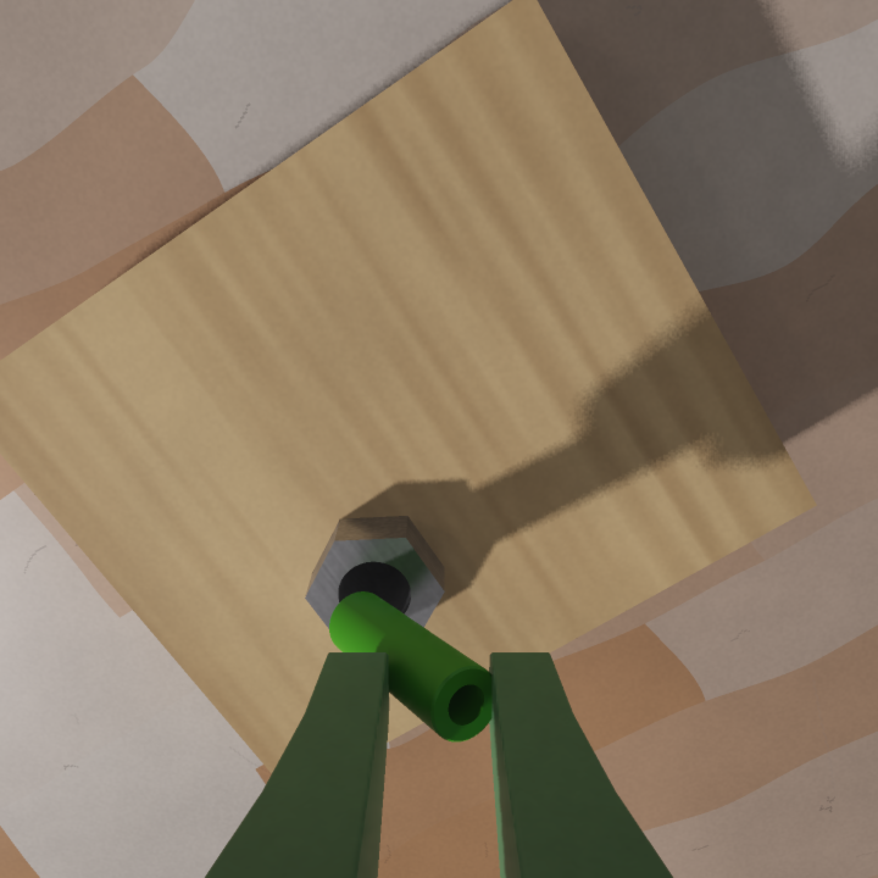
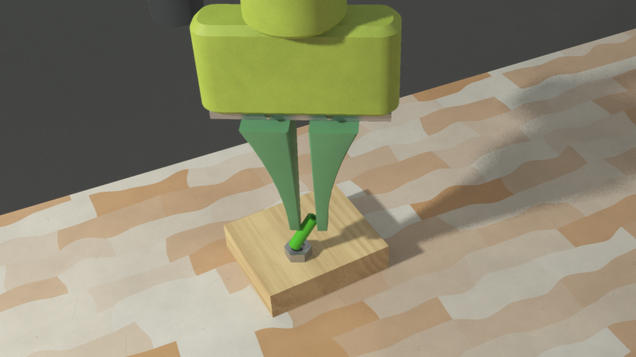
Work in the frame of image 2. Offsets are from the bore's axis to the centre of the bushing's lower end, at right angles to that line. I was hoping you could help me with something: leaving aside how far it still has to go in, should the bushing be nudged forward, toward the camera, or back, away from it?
back
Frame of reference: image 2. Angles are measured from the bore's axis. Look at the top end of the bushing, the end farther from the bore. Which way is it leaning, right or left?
Right
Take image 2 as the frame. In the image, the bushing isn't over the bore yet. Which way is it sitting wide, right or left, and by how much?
Left, 2.2 mm
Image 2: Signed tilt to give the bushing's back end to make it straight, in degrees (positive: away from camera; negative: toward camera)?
-3°
